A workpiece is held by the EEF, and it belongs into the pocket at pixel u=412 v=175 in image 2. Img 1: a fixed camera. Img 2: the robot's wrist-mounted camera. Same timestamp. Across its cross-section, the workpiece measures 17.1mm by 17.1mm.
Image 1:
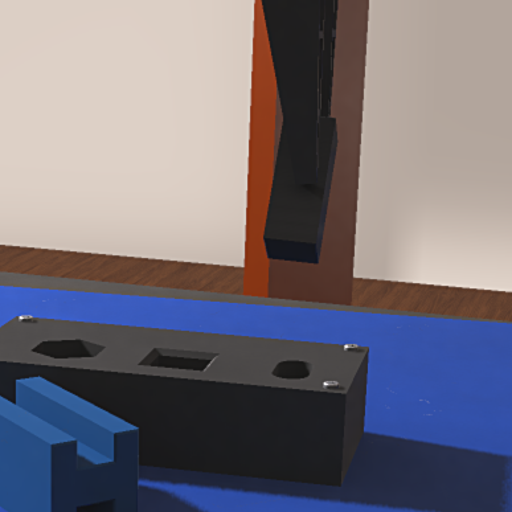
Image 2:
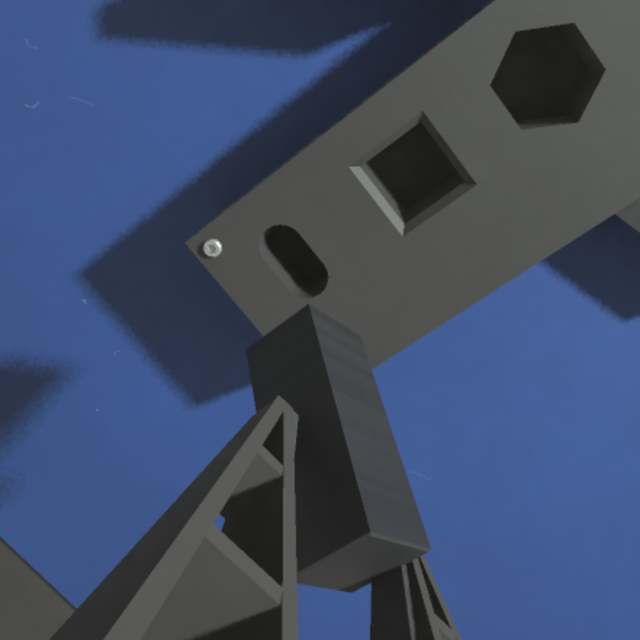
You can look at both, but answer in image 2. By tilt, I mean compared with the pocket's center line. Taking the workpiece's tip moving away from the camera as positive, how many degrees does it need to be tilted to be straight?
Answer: 24°

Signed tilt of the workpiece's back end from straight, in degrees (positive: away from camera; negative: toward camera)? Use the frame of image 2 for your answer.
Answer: +24°

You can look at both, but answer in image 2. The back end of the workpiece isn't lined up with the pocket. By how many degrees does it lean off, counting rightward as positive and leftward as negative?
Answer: +24°

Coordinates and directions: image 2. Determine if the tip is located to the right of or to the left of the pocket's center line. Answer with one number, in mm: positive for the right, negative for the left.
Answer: -15

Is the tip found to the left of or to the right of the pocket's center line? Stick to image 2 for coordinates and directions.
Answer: left

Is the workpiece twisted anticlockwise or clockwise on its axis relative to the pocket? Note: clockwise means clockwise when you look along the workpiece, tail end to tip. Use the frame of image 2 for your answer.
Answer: anticlockwise

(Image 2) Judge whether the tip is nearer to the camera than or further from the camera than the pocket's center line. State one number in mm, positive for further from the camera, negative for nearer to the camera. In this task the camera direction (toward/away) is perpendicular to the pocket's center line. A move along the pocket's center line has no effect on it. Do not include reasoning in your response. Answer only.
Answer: 32

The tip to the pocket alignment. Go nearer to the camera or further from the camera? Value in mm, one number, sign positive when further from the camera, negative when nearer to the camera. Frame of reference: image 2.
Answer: -32
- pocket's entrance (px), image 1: (179, 359)
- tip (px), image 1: (291, 251)
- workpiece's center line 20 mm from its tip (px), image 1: (300, 195)
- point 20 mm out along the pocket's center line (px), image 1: (180, 300)
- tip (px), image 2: (303, 340)
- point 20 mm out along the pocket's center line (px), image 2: (412, 193)
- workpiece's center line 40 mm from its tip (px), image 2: (352, 533)
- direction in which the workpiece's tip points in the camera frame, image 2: [-0.23, -0.67, 0.70]
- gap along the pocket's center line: 37 mm
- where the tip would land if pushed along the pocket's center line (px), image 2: (326, 279)
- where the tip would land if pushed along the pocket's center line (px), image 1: (285, 361)

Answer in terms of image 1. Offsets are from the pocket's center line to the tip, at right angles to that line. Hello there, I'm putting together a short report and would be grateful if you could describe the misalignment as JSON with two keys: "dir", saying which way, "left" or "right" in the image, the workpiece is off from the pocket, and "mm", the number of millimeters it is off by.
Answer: {"dir": "right", "mm": 35}
